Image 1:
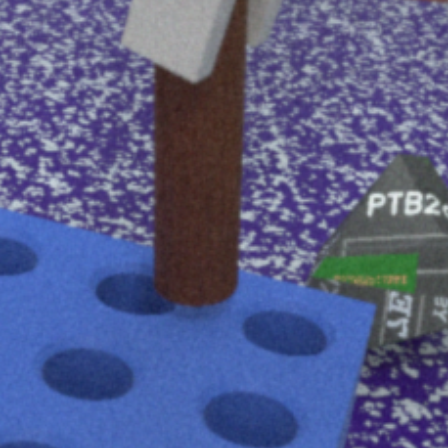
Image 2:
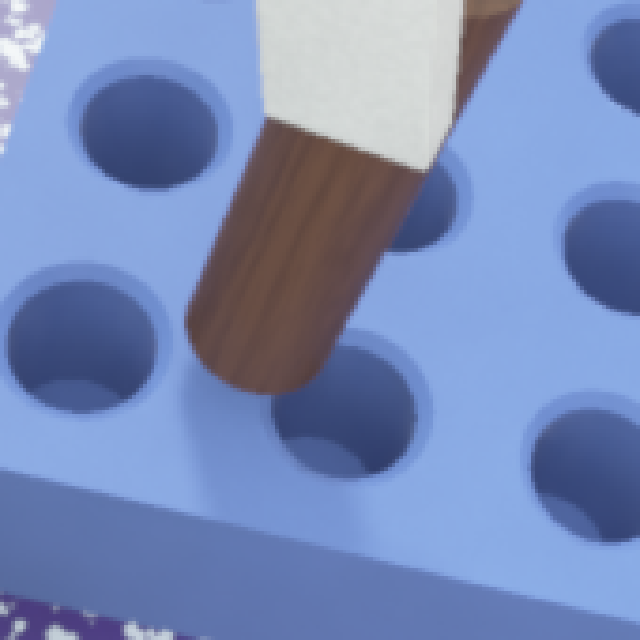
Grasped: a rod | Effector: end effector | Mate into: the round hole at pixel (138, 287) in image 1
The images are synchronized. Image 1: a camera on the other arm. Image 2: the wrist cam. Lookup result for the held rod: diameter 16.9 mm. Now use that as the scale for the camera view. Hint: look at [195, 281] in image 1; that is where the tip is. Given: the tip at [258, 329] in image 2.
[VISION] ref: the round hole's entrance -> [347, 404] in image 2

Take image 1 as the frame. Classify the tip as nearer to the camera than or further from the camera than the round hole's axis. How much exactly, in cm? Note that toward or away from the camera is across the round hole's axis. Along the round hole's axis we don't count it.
0.54 cm nearer

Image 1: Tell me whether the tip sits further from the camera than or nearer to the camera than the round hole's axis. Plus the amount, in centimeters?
0.54 cm nearer

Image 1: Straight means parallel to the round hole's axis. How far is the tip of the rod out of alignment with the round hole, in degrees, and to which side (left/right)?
7 degrees, right

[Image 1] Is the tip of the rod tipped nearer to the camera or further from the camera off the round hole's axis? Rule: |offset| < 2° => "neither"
further
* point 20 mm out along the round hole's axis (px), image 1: [150, 201]
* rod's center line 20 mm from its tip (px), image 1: [197, 194]
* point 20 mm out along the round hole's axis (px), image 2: [379, 322]
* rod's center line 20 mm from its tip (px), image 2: [307, 228]
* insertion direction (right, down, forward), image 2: [-0.21, 0.53, 0.82]
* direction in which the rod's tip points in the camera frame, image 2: [-0.32, 0.57, 0.75]
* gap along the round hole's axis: 0.66 cm
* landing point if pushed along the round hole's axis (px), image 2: [251, 356]
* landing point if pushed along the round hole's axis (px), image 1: [191, 310]

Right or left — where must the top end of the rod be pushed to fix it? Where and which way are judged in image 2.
It must be pushed to the left.

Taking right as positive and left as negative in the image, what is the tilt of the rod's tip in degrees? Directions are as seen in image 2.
-5°
